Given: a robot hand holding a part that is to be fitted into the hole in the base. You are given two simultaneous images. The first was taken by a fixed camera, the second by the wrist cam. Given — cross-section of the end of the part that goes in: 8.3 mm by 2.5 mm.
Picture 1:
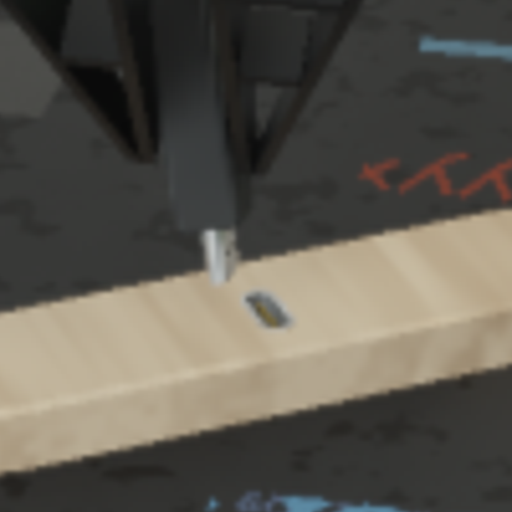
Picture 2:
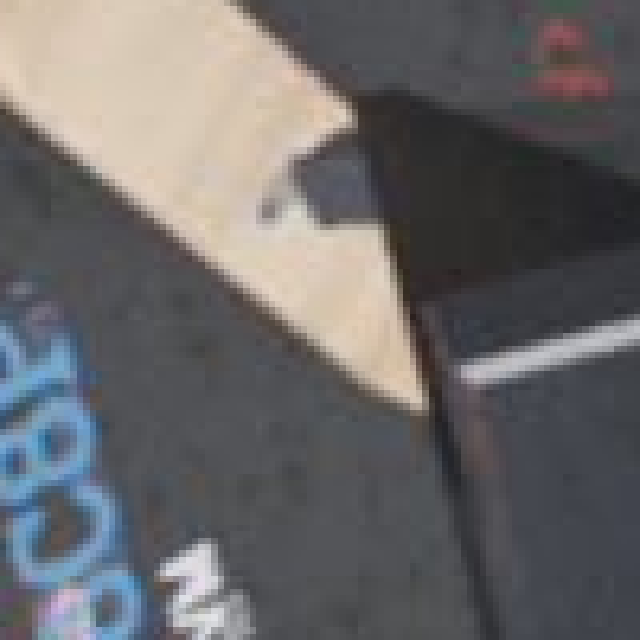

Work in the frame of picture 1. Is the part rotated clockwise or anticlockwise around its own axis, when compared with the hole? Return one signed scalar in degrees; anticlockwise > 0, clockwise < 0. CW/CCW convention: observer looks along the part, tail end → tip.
-31
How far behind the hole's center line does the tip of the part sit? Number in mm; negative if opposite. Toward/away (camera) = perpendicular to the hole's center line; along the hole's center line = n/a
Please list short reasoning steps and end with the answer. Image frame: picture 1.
Picture 1: tip at (224, 275), hole at (267, 310)
Picture 2: tip at (282, 181), hole at (282, 189)
Let g be the gap along the axis, d the offset away from picture 1's camera, and s the offset to the right in picture 1
s ≈ -5.1 mm
In picture 1 it looks 4.3 mm out along the axis: 0.87 g + 0.5 d = 4.3
In picture 2 it looks -0.8 mm across the axis (down is positive): -0.78 d + 0.63 s = -0.8
Solving: g = 6.7 mm, d = -3.1 mm
Answer: -3.1
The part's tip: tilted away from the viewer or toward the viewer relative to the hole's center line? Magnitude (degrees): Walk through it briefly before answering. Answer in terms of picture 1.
If it were straight, the part would be seen about 61° from end-on
It's seen about 75° from end-on
Its tail end leans 75 - 61 = 14° away from the viewer, so its tip points toward the viewer
Answer: Toward, 14°
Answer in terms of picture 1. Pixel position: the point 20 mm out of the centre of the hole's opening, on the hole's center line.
(264, 165)
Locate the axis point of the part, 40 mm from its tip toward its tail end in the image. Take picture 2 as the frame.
(591, 151)
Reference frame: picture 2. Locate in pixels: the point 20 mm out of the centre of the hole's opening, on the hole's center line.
(399, 225)
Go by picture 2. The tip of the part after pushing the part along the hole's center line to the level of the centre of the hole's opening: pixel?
(246, 170)
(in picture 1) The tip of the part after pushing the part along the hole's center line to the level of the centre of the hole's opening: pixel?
(226, 324)
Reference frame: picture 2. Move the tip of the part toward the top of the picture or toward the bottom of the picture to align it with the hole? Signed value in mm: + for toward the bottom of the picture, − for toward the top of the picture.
0.8
